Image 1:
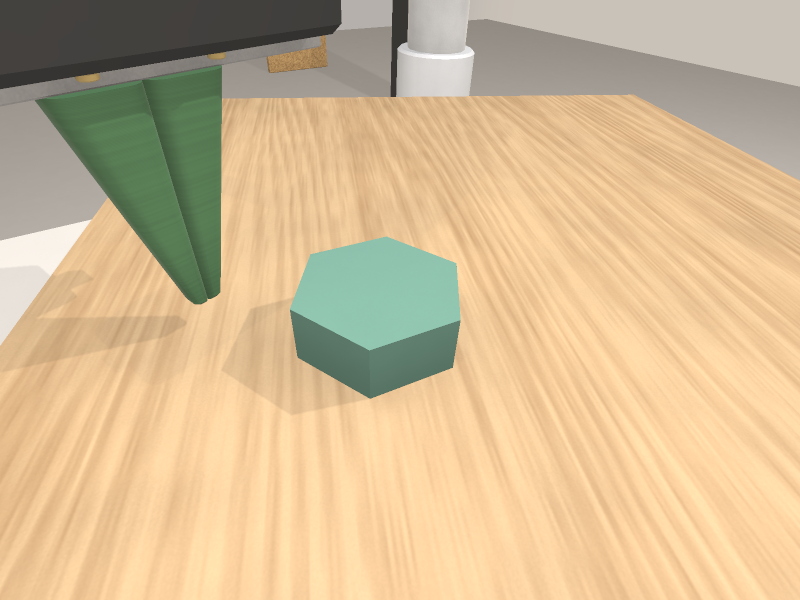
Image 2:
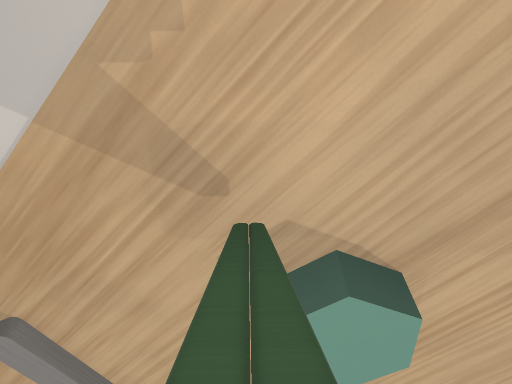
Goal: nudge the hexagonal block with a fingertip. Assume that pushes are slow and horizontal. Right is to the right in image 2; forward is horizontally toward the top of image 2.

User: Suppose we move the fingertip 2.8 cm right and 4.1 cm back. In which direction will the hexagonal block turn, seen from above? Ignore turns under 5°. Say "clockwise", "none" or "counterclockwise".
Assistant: none
